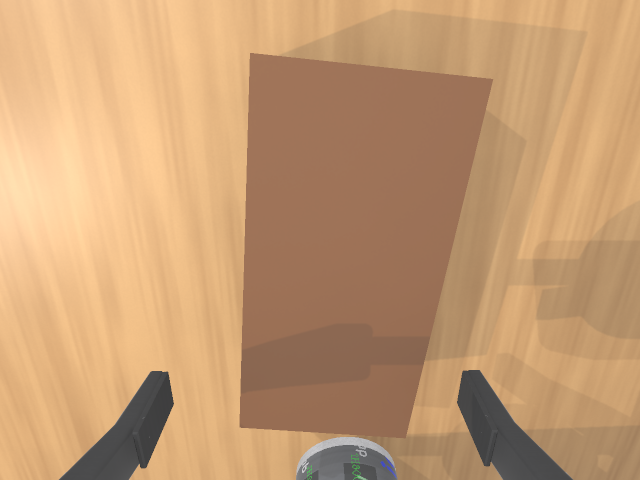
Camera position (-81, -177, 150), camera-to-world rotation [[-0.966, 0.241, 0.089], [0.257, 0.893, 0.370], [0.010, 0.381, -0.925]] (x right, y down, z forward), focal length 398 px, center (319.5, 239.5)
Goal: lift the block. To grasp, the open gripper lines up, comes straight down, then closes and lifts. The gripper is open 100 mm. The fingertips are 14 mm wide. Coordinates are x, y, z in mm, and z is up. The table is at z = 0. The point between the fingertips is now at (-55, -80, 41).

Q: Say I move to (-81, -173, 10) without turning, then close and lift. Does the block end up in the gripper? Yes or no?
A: Yes

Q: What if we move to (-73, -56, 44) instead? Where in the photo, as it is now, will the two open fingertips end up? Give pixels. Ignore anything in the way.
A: (244, 432) and (520, 431)
